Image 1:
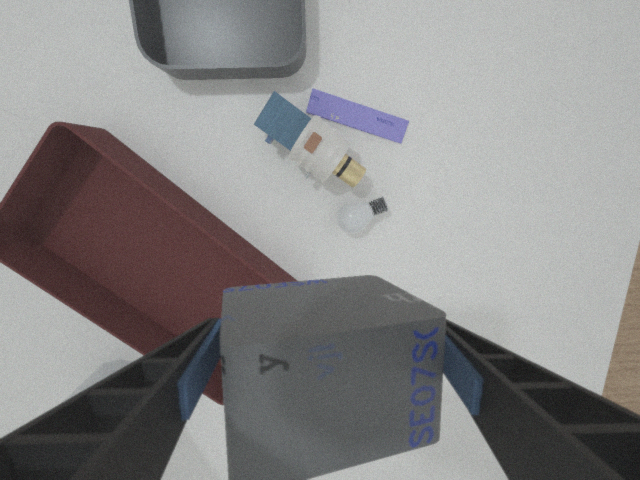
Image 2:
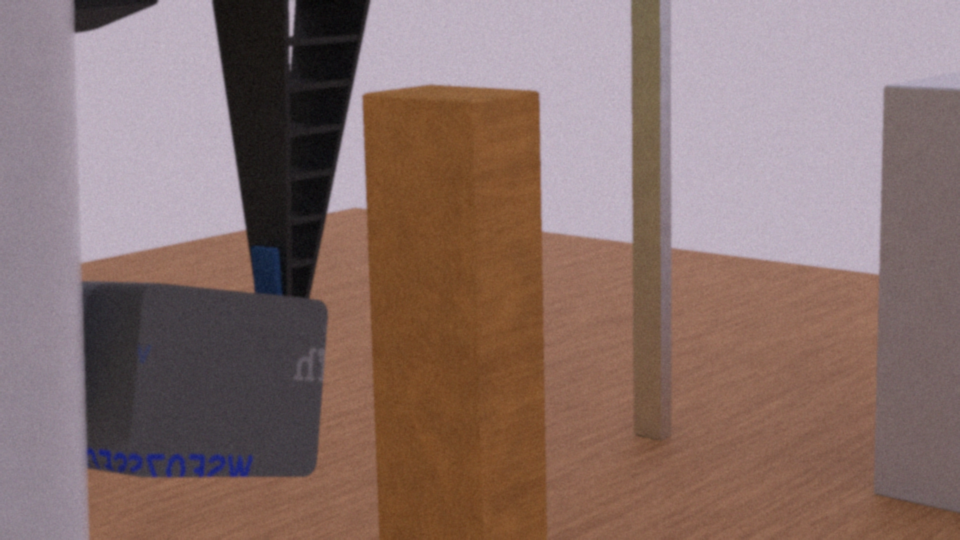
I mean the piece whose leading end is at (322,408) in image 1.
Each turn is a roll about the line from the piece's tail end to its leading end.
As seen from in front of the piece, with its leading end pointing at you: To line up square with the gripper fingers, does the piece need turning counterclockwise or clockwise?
Counterclockwise
